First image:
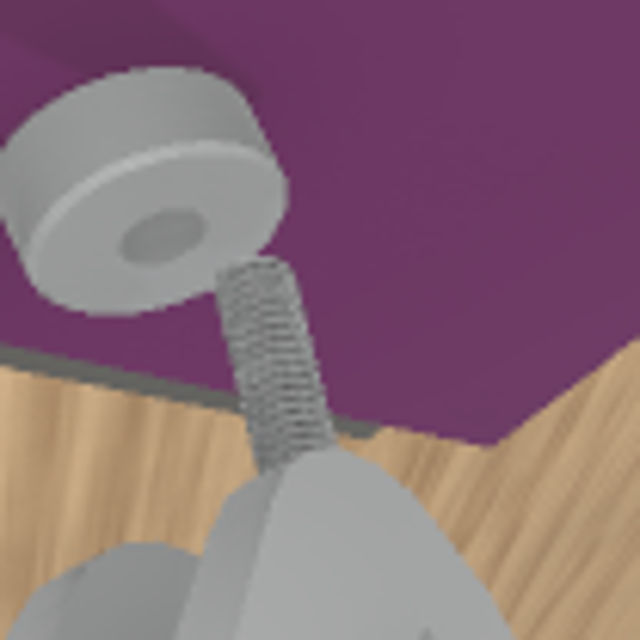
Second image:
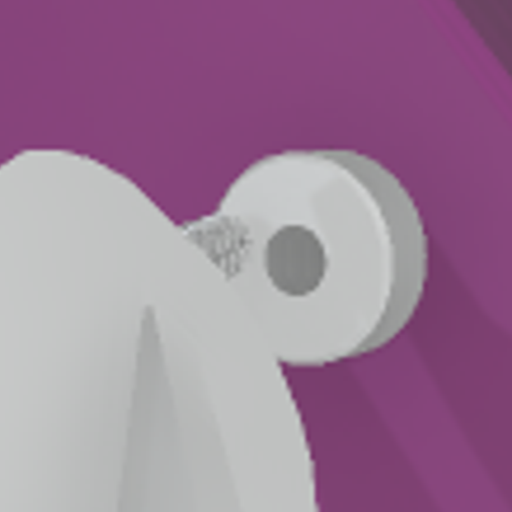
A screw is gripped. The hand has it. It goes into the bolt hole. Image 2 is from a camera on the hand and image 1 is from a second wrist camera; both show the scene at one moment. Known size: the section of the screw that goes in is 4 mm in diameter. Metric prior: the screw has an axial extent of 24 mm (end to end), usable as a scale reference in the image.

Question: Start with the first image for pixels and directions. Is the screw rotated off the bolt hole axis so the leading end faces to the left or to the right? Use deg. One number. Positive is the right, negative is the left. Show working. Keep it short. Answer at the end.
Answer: Leading end at x=253, y=278
10 mm back along its center line: x=296, y=455
If it were straight, that would be at x=338, y=450
The difference has a component of 39.5 px to the left
At about 21.69 px/mm, that's 39.5 / 21.69 = 1.8 mm
Its tail end leans asin(1.8 / 10) = 10° that way, so its leading end points to the right
Answer: 10
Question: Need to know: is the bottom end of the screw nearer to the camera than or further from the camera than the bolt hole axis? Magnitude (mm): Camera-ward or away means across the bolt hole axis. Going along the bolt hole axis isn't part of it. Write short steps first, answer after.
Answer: The first image: leading end at x=253, y=278, bolt hole at x=163, y=237
The second image: leading end at x=222, y=245, bolt hole at x=295, y=260
Let g be the gap along the axis, d the offset away from the first image's camera, and s the offset to the right in the first image
s ≈ 3.0 mm
In the first image it looks 3.3 mm out along the axis: 0.85 g + 0.53 d - 0.01 s = 3.3
In the second image it looks -1.6 mm across the axis (down is positive): -1.0 d - 0.04 s = -1.6
Solving: g = 3.0 mm, d = 1.5 mm
Answer: further, 1.5 mm
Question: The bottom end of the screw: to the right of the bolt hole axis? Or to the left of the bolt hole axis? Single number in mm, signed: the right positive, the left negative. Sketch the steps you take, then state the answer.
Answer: Leading end at x=253, y=278, bolt hole at x=163, y=237
Gap along the axis ≈ 3.0 mm
Pushed straight in, it lands at x=228, y=228
Its miss has a component of 63.0 px to the right
Scale that way ≈ 21.05 px/mm
Offset = 63.0 / 21.05 = 3.0 mm
Answer: 3.0
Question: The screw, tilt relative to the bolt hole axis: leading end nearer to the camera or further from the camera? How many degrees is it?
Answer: further, 5 degrees
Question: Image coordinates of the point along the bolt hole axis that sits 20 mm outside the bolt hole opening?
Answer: x=334, y=592
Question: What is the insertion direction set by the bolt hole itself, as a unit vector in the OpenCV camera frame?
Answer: [-0.45, -0.86, 0.25]
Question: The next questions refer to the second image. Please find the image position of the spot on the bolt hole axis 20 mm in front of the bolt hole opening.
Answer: x=86, y=298
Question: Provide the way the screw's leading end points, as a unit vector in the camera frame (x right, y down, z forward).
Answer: [0.29, -0.21, 0.94]
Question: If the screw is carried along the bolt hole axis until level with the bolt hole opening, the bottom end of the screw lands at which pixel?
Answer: x=249, y=241
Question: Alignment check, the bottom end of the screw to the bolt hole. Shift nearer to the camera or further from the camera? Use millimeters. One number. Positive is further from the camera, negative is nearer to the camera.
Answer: -3.0
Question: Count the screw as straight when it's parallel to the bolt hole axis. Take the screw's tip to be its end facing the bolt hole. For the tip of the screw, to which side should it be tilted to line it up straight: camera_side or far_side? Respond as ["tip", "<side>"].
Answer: ["tip", "camera_side"]
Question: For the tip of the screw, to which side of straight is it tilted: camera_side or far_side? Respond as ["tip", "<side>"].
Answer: ["tip", "far_side"]
